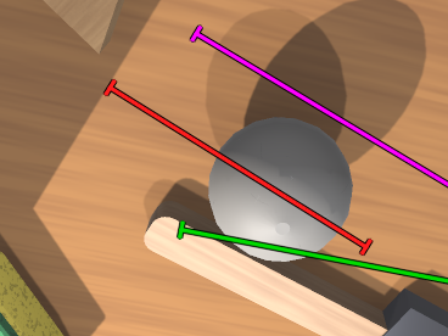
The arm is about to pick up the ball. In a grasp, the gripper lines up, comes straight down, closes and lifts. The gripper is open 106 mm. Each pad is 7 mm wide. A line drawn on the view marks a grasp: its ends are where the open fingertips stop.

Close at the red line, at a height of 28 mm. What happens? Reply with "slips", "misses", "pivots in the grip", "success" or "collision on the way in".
success
